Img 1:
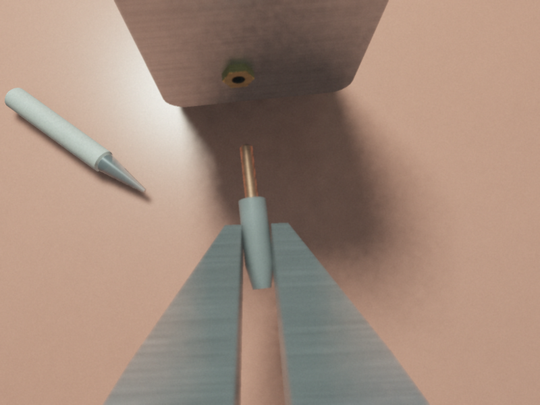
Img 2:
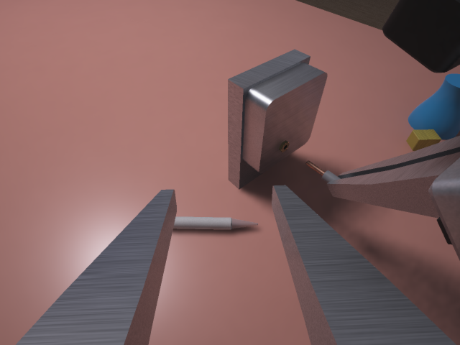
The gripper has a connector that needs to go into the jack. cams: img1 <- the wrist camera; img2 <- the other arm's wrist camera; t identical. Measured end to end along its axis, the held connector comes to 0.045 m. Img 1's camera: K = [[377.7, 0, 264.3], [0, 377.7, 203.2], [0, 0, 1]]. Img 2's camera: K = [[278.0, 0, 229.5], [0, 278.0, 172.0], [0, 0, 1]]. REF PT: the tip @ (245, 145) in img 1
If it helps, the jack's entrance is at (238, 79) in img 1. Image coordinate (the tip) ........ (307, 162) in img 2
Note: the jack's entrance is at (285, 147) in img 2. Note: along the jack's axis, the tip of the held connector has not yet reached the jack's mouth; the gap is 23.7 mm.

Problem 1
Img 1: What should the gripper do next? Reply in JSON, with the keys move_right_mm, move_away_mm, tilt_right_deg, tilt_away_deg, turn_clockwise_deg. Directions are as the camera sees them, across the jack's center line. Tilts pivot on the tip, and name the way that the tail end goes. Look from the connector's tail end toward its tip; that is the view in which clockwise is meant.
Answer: {"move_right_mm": 0.0, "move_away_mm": 0.1, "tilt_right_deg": 0, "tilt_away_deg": 0, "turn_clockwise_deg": 0}
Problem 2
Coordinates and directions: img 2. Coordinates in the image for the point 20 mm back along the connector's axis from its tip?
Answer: (327, 176)
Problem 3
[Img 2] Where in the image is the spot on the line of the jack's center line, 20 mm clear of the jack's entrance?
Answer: (303, 159)
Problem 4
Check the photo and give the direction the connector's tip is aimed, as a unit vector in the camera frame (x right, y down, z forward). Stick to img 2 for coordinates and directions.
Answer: [-0.65, -0.57, 0.50]
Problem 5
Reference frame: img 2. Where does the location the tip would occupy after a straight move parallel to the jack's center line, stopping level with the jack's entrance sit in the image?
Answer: (285, 147)
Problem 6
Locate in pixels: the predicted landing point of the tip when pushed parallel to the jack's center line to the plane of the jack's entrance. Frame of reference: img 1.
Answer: (238, 79)
